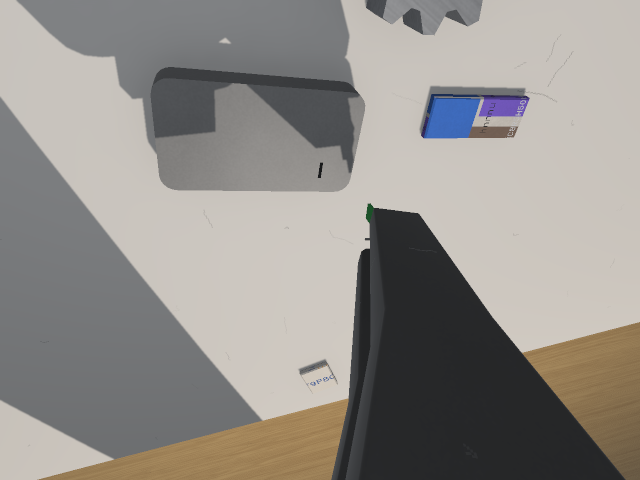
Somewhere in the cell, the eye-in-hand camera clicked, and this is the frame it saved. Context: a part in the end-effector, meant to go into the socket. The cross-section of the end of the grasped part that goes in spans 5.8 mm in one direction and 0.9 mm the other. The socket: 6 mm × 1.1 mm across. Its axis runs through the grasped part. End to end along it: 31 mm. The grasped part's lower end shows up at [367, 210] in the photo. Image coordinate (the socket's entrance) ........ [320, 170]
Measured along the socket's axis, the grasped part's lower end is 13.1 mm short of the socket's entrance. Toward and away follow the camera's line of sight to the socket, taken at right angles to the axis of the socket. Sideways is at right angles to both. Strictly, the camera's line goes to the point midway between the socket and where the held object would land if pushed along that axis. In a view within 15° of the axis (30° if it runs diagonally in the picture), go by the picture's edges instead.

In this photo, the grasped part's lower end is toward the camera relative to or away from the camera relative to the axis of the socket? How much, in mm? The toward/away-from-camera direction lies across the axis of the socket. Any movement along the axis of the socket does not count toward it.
Away, 14.7 mm
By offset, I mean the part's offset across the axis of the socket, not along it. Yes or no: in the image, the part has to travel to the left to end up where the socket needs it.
Yes
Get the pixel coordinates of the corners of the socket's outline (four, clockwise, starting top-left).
[320, 162], [323, 162], [320, 178], [317, 178]
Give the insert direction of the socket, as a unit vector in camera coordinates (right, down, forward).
[-0.22, -0.61, 0.76]
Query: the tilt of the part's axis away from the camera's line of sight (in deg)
34°
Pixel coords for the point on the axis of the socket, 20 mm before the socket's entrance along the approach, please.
[334, 201]
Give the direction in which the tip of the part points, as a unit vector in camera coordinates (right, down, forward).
[-0.23, -0.51, 0.83]
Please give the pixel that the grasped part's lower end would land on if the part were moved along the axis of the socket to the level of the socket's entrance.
[356, 190]
